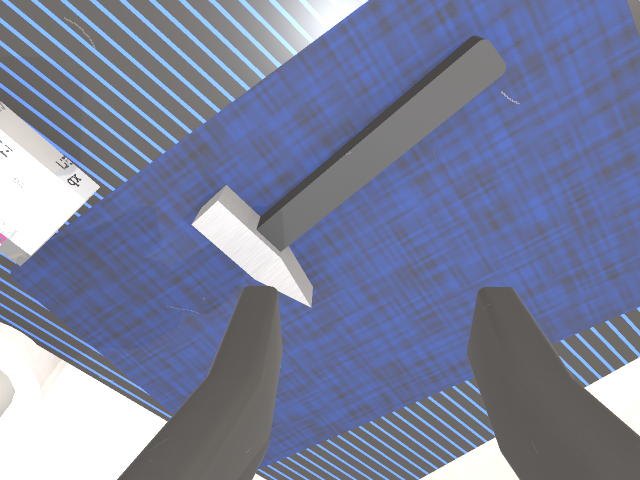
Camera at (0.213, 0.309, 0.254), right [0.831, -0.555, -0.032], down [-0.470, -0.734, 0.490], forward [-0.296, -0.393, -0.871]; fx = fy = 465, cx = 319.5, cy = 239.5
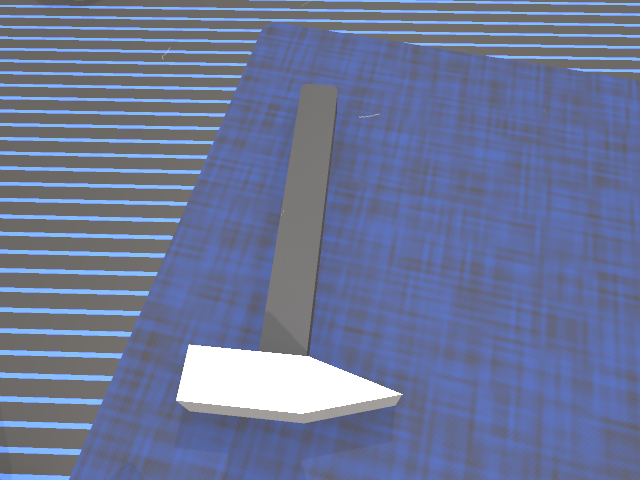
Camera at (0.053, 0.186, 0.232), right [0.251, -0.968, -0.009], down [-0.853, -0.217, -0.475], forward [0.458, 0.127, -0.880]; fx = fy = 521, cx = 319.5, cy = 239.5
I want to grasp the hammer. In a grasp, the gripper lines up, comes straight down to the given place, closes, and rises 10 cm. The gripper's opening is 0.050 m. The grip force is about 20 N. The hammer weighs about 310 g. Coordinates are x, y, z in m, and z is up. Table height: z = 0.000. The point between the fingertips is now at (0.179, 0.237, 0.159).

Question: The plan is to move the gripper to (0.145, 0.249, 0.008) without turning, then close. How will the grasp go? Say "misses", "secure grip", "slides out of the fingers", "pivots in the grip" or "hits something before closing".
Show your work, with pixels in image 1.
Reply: Open fingertips: (246, 160) and (336, 159)
Their height above the table: 0.008 m
Way in: a finger hits the hammer at (353, 181).
Answer: hits something before closing

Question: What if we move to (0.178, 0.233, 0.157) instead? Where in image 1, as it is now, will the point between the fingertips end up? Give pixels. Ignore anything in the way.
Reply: (379, 333)
